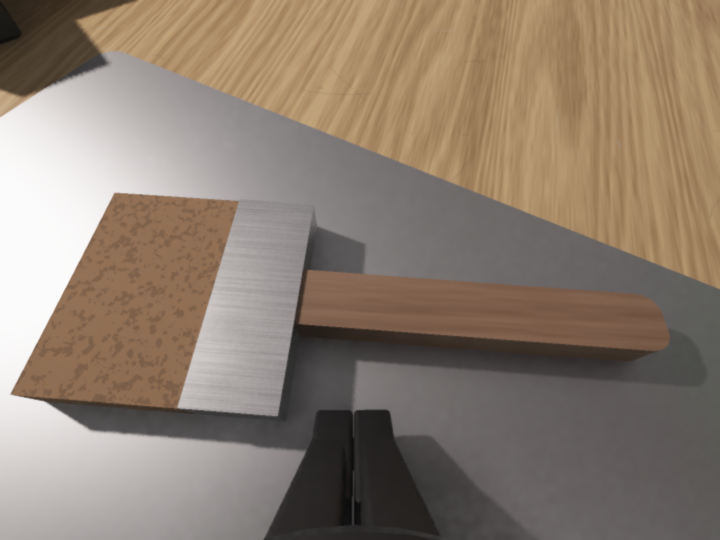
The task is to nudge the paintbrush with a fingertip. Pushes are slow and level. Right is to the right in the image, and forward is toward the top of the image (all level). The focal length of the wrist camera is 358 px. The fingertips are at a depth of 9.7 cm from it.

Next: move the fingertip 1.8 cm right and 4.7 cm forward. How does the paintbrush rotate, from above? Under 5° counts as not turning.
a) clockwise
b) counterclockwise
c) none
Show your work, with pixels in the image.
The push goes from [353, 423] to [408, 271].
In the image, it goes mostly up.
The center of mass is at [284, 301].
The push's line passes right of the center of mass.
Pushing up, right of the center of mass, turns it counterclockwise.
Answer: b
